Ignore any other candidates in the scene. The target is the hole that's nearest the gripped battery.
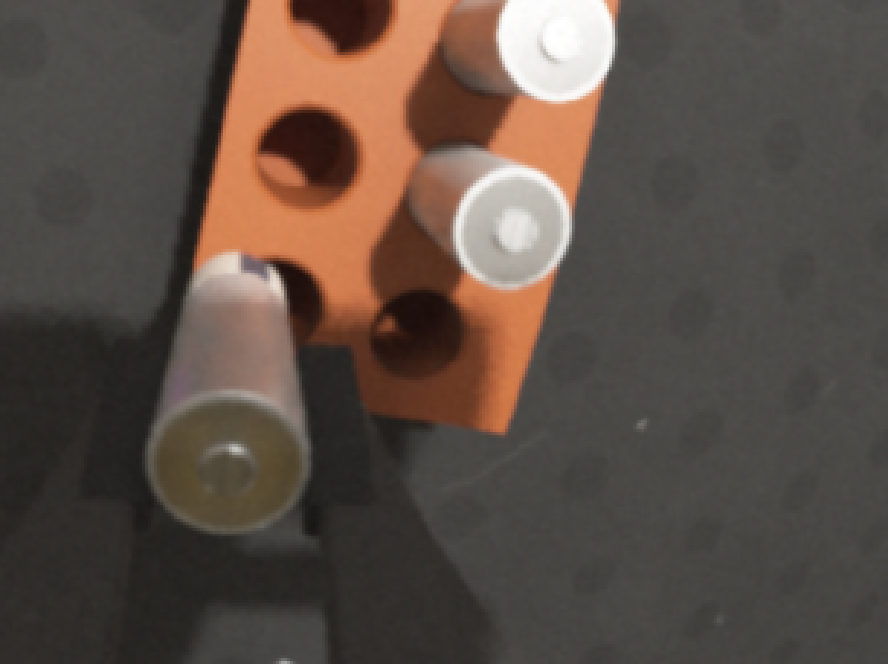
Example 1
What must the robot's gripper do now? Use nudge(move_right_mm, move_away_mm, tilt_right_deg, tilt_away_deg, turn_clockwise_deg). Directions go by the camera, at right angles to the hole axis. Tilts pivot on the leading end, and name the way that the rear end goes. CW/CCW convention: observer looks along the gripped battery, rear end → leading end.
nudge(7.2, 2.4, 0, 0, 0)
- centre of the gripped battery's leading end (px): (235, 300)
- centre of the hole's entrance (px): (274, 309)
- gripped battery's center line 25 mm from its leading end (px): (233, 345)
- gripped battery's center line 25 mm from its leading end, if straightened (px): (233, 345)
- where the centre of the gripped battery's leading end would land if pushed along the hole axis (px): (235, 298)
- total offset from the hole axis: 7.6 mm
